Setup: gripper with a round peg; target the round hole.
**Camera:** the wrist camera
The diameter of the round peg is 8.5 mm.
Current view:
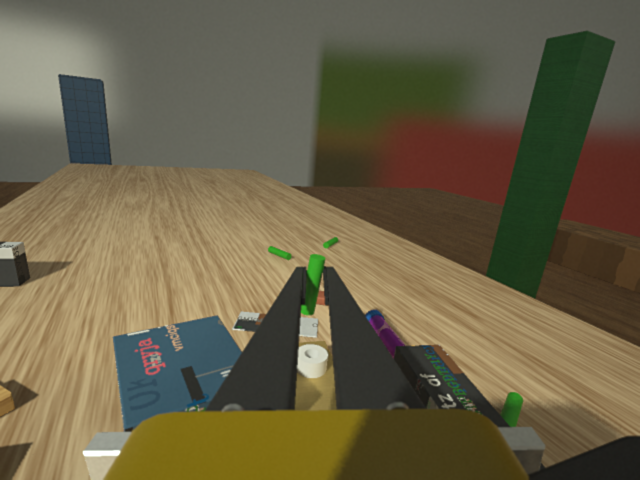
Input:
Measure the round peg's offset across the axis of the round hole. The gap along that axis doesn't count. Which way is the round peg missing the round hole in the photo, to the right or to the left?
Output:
It's missing it to the left.

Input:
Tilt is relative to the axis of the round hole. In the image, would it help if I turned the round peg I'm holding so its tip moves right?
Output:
Yes

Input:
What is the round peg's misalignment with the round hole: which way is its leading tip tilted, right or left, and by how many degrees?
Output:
Left, 5.8 degrees

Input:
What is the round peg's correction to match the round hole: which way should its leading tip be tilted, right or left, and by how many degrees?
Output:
Right, 5.8 degrees
